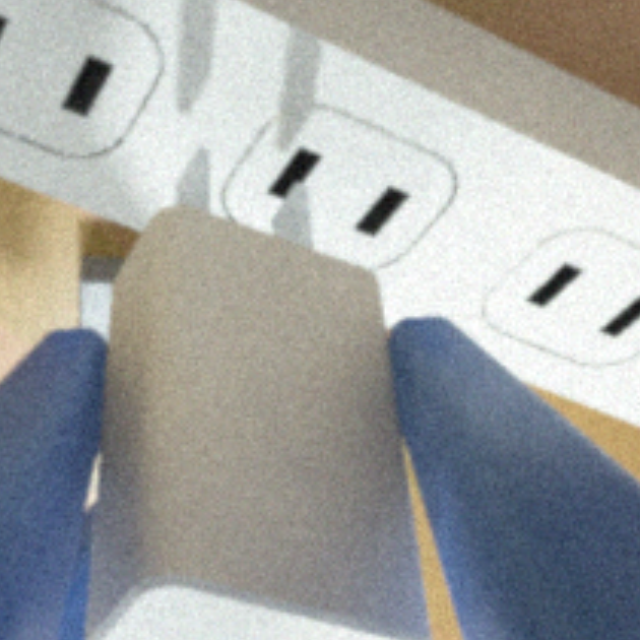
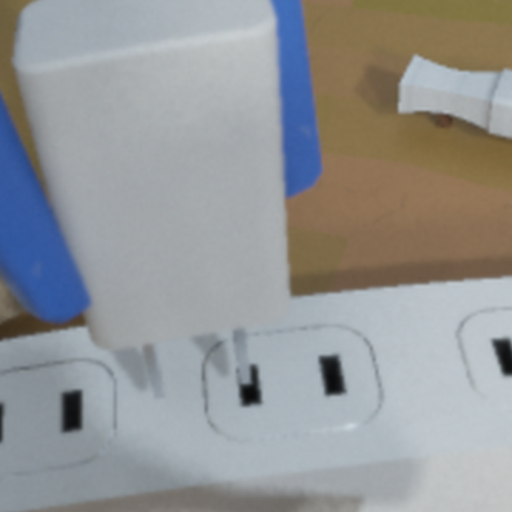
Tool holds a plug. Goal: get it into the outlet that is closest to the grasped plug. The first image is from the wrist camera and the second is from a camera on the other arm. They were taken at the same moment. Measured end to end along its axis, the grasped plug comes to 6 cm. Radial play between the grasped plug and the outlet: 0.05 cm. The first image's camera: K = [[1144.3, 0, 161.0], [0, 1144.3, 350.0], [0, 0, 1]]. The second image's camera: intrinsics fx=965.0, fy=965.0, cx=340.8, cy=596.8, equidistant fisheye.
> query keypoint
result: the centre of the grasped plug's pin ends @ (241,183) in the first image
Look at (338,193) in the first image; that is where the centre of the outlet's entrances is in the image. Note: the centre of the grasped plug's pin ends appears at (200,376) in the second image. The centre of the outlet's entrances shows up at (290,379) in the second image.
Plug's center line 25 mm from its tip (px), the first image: (246,340)
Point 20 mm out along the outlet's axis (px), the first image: (351,310)
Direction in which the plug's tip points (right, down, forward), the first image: [0.02, -0.74, 0.67]
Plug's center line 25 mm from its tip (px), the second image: (179,252)
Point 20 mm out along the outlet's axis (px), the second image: (284,286)
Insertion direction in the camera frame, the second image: [0.00, 0.45, 0.89]
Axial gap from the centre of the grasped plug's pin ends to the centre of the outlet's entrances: 4.5 mm
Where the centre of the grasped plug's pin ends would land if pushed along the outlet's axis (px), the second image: (204,395)
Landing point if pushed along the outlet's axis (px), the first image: (240,158)

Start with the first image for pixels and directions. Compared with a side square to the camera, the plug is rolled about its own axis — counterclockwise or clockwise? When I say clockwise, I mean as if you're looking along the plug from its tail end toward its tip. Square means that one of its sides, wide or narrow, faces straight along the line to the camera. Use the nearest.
Clockwise

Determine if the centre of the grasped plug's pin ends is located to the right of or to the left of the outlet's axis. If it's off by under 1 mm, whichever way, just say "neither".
Left

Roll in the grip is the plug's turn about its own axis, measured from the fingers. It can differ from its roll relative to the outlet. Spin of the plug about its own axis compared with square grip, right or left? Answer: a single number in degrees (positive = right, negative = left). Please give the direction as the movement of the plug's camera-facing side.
28

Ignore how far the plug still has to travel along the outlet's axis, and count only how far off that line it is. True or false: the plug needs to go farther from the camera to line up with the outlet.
True

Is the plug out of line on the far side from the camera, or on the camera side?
On the camera side, 6.8 mm.
